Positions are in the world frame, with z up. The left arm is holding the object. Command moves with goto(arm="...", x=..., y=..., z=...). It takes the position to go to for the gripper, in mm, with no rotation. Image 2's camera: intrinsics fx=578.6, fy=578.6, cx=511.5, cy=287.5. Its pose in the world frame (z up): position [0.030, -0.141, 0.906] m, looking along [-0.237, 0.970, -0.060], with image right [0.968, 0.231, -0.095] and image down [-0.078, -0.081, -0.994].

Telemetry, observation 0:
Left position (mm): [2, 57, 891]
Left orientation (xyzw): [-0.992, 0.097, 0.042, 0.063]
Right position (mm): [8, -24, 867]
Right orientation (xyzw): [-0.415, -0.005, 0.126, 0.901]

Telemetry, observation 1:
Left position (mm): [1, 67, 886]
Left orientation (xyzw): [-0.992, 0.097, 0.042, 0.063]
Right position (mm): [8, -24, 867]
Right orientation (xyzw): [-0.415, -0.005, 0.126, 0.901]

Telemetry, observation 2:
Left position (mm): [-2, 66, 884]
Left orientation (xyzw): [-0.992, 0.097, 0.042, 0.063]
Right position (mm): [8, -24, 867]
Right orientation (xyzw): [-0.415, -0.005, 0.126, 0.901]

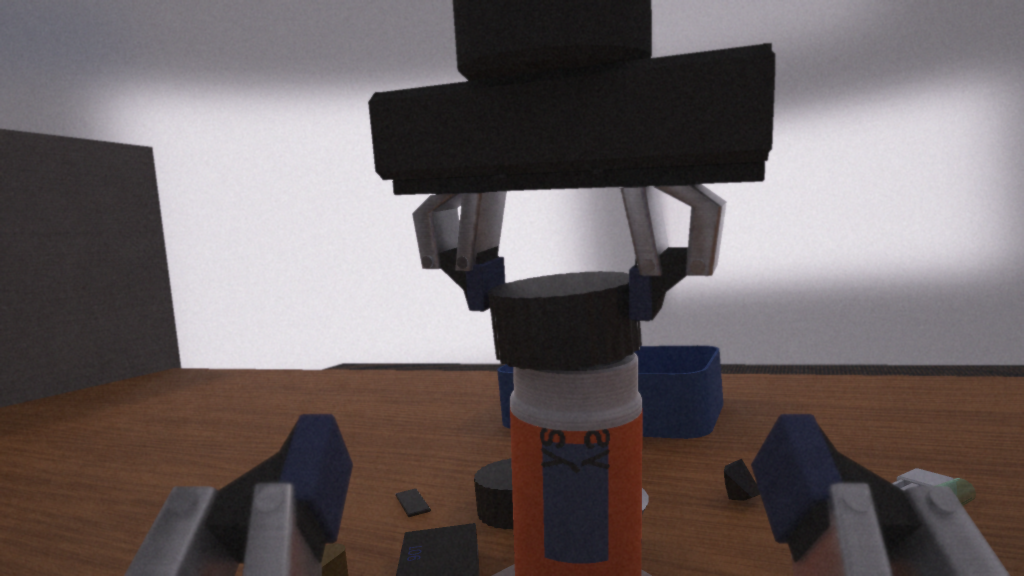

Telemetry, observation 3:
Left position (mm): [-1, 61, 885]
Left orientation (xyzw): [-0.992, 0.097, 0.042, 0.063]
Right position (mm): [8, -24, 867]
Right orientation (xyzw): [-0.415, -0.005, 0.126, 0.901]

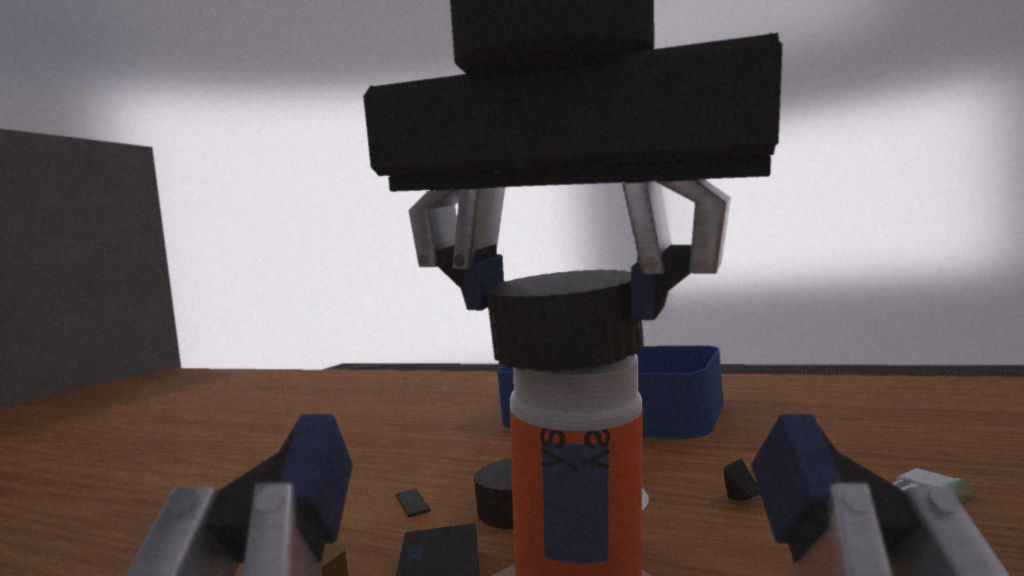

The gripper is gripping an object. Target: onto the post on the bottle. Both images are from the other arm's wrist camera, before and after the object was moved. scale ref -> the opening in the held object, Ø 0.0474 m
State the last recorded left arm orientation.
[-0.992, 0.097, 0.042, 0.063]
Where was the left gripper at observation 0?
[2, 57, 891]
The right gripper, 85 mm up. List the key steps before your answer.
Now at [8, -24, 867]
Move by [0, 0, 85]
x: 8 + 0 = 8
y: -24 + 0 = -24
z: 867 + 85 = 952
Answer: goto(arm="right", x=8, y=-24, z=952)
